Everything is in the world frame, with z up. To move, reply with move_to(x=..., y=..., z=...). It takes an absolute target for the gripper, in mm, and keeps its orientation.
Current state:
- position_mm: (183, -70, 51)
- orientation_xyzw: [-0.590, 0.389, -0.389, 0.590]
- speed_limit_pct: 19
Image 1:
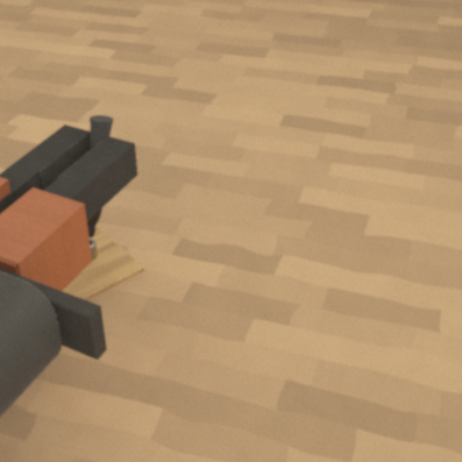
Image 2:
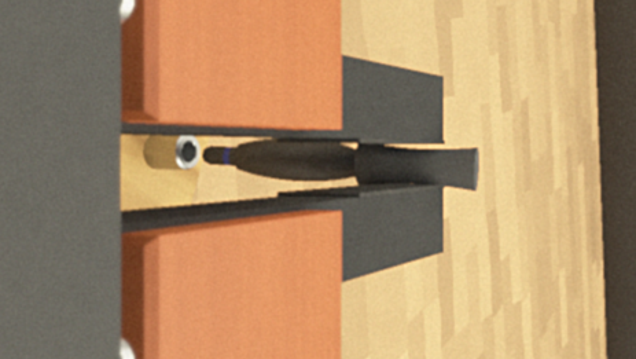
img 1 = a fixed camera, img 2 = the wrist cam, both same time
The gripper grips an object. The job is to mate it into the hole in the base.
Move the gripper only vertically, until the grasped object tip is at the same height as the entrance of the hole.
move_to(x=183, y=-70, z=49)
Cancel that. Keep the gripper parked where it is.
move_to(x=183, y=-70, z=51)
